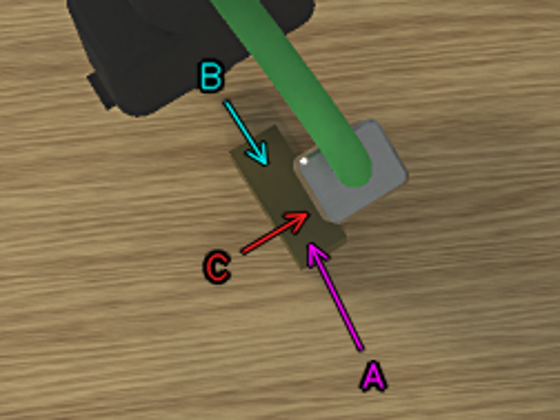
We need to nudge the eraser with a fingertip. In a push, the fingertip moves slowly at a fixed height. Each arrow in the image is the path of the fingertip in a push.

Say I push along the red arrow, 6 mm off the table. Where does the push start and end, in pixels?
From [243, 251] to [305, 214]

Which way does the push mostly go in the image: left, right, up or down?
right

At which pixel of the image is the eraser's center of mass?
[288, 197]

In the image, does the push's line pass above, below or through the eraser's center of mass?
Below it

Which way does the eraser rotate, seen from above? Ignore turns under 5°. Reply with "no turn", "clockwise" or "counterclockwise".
counterclockwise
